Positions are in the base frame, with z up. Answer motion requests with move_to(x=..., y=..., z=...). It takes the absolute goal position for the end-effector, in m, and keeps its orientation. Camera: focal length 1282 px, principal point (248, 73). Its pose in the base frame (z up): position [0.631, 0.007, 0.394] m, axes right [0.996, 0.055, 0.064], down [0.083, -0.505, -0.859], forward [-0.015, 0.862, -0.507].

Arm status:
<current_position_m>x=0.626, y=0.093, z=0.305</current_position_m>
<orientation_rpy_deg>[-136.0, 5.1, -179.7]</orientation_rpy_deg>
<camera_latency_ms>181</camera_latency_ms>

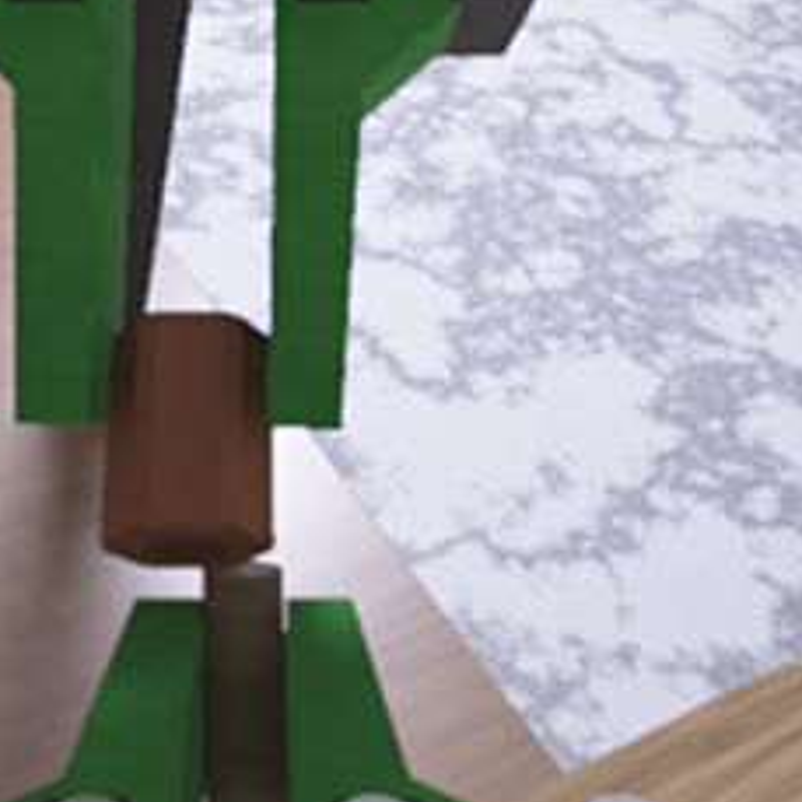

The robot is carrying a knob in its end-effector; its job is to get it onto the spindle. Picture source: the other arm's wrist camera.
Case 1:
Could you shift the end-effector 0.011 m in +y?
move_to(x=0.626, y=0.104, z=0.305)
